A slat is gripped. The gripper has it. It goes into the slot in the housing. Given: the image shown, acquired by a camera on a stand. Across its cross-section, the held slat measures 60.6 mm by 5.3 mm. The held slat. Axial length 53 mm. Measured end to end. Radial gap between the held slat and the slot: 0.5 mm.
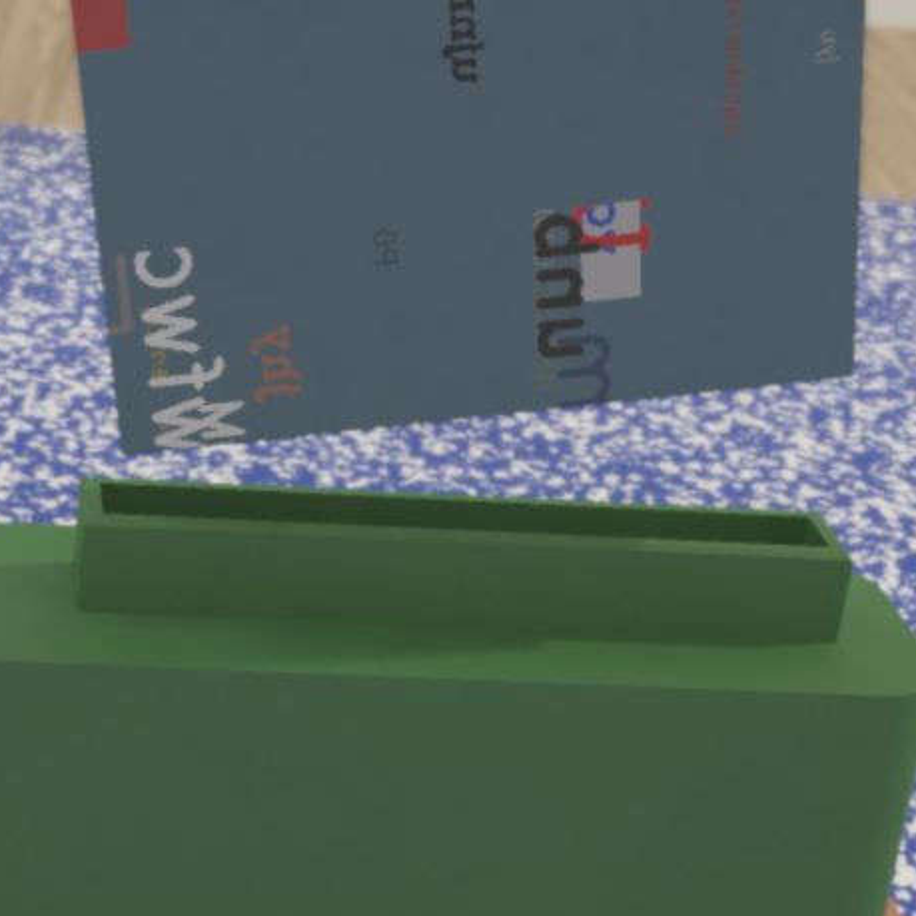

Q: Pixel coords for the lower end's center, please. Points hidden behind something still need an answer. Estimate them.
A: [484, 404]

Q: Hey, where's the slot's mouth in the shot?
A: [466, 515]

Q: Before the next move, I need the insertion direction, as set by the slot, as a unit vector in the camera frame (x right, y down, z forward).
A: [-0.09, 0.91, 0.41]

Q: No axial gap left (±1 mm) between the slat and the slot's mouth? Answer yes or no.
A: No

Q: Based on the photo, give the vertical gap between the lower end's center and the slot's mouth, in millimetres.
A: 10 mm

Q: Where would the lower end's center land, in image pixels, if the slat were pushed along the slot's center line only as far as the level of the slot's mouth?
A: [469, 515]

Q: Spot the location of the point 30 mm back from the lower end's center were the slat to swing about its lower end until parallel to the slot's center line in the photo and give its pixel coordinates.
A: [533, 46]

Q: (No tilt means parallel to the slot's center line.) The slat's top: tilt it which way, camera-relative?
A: Away from the camera.

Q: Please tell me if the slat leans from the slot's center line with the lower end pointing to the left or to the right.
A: Right

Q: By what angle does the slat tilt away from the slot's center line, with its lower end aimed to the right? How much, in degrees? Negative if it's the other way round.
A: +9

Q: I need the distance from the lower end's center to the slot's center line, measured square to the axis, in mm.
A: 0 mm
